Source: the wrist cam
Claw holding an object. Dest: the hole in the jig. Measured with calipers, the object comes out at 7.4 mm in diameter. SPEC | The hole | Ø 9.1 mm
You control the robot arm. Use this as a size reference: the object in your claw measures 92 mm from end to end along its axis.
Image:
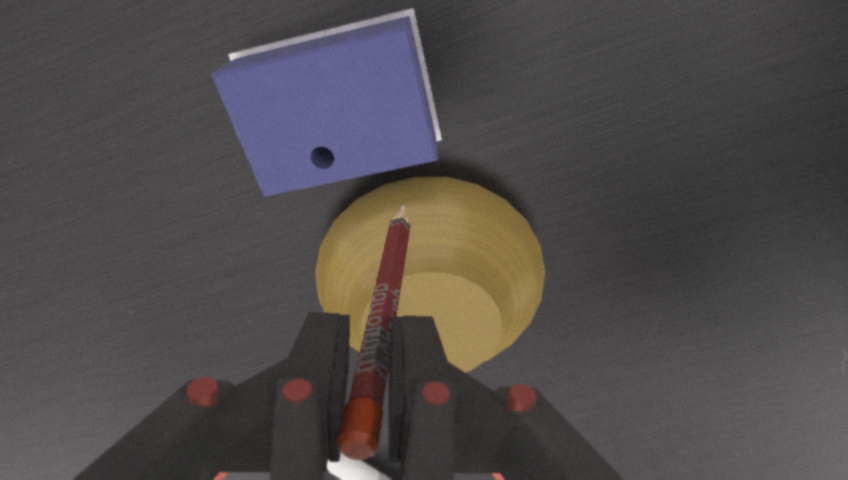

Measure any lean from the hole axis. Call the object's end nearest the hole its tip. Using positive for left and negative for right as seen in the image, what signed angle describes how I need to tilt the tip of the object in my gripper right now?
3°
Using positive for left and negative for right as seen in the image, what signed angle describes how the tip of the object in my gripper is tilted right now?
-3°
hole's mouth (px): (322,157)
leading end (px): (403,206)
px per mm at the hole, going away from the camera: 2.4
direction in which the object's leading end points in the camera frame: [0.05, -0.51, 0.86]
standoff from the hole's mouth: 30.9 mm
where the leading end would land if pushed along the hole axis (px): (405,169)
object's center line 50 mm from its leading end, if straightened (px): (396,300)
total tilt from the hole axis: 3°
